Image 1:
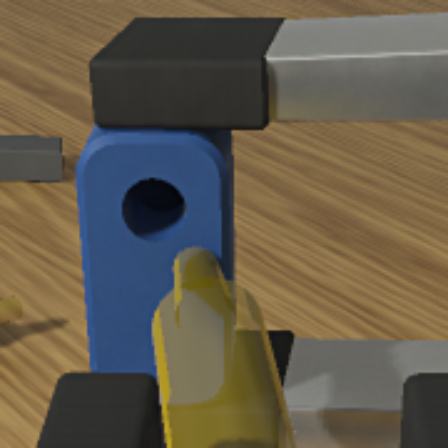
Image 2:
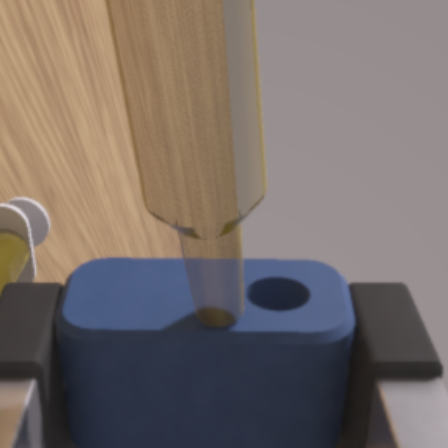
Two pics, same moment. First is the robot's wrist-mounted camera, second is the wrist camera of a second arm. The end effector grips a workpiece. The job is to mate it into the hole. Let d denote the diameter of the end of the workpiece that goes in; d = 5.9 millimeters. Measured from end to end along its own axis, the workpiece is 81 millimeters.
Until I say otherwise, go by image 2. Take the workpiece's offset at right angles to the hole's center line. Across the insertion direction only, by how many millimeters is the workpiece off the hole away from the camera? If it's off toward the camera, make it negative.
-4.3 mm

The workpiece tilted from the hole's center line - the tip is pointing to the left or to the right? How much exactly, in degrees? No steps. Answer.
right, 6 degrees

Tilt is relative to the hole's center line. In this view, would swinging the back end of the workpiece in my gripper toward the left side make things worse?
Yes

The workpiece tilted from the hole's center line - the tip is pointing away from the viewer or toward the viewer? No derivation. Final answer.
away
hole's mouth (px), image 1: x=154, y=210
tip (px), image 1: x=196, y=267
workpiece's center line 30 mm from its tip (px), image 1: x=225, y=416
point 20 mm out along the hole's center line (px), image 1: x=137, y=276
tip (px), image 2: x=220, y=310
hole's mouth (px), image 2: x=278, y=293
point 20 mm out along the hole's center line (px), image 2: x=289, y=97
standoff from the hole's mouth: 0.5 mm
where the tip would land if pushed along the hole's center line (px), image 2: x=220, y=315
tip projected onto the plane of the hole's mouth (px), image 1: x=196, y=266
